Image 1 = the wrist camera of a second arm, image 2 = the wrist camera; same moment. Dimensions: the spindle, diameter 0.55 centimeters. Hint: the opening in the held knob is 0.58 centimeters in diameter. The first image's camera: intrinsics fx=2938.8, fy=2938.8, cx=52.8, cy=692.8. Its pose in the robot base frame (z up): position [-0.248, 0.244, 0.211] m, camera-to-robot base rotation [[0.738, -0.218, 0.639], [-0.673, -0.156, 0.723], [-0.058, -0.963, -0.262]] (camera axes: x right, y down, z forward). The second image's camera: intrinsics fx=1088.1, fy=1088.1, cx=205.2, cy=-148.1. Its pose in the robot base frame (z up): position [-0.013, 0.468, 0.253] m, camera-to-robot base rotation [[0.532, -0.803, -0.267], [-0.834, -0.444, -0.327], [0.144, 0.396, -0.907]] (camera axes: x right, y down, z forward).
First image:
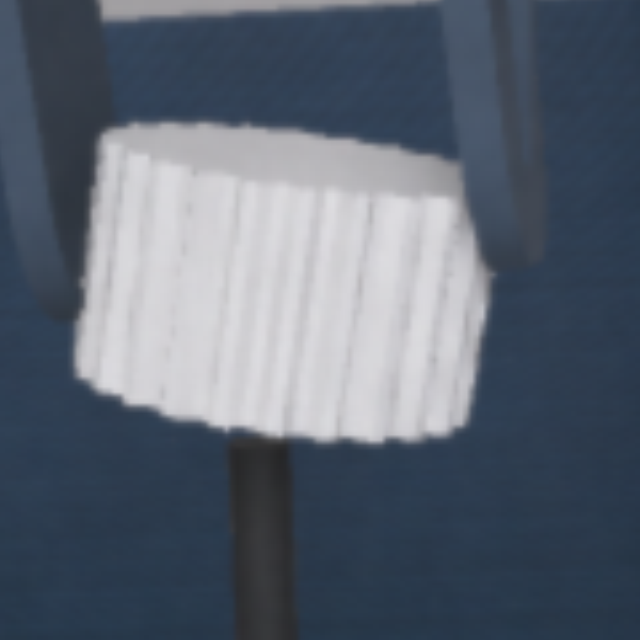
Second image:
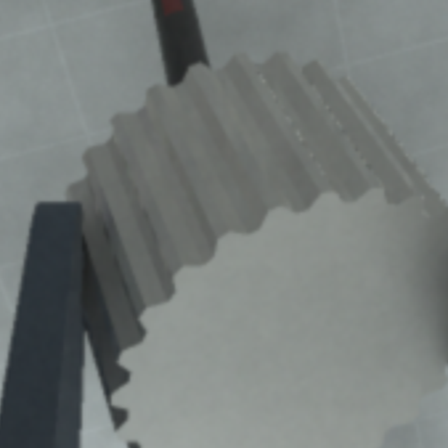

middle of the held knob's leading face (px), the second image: (227, 196)
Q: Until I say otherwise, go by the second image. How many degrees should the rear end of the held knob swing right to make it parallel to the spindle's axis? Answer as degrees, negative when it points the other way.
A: -10
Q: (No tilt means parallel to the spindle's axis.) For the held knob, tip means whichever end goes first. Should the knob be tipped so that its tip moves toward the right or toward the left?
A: Its tip should move toward the right.
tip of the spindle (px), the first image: (258, 441)
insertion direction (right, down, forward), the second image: [-0.14, -0.40, 0.91]
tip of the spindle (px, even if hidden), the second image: (210, 174)
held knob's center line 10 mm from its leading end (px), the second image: (264, 269)
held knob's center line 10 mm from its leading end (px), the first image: (287, 273)
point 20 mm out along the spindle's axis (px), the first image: (249, 205)
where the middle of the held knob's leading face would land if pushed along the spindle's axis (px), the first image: (272, 439)
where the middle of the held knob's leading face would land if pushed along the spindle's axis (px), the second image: (221, 167)
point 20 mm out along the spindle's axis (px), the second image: (245, 327)
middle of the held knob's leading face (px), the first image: (270, 389)
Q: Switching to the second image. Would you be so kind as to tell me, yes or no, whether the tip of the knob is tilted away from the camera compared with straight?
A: No
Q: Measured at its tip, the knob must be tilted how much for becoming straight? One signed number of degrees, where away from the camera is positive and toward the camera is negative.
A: +3°
